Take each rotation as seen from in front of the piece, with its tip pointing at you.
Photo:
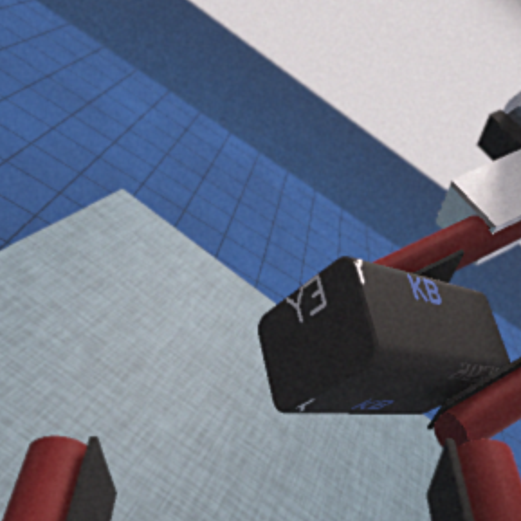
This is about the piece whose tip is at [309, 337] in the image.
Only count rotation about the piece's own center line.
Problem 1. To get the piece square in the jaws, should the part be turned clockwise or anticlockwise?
anticlockwise
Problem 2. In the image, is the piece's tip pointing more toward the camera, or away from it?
toward
